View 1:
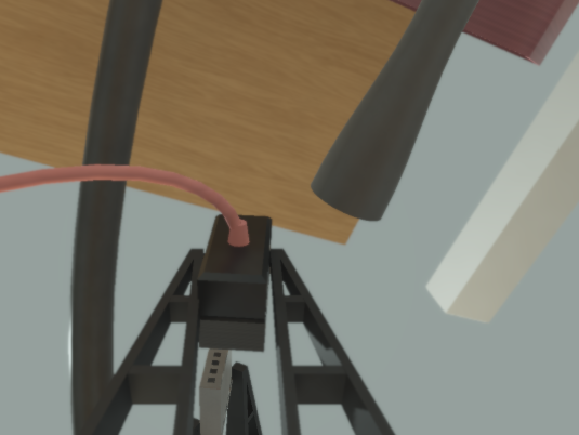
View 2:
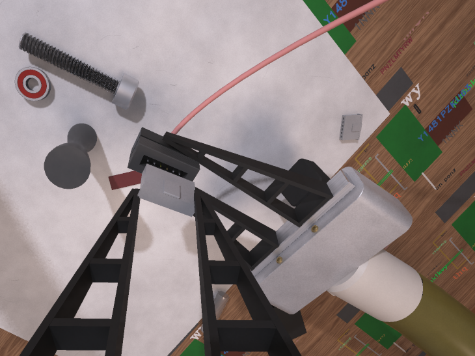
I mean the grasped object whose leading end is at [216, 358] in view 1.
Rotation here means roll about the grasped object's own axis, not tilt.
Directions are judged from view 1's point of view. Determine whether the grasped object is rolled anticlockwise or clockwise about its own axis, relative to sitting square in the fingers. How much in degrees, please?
23 deg anticlockwise
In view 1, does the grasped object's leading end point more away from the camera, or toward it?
toward
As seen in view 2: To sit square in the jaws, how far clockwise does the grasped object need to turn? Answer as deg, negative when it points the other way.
-23
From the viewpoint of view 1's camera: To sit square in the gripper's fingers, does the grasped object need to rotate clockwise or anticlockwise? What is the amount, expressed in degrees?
23 deg clockwise
